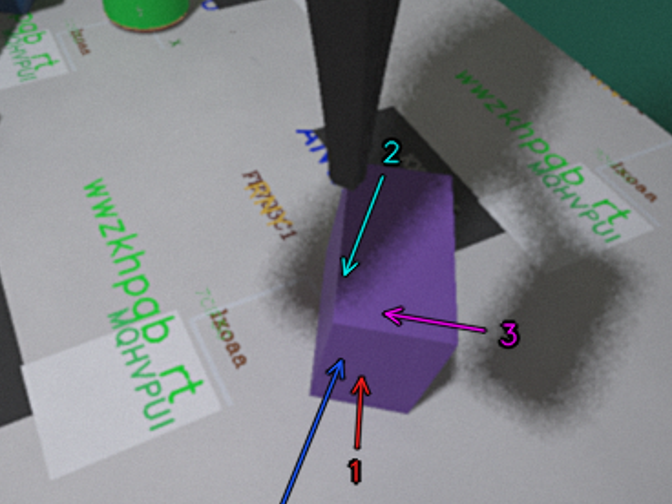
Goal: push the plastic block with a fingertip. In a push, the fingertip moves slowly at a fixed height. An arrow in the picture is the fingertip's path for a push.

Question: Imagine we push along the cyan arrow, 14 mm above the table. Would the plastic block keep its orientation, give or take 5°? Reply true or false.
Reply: false
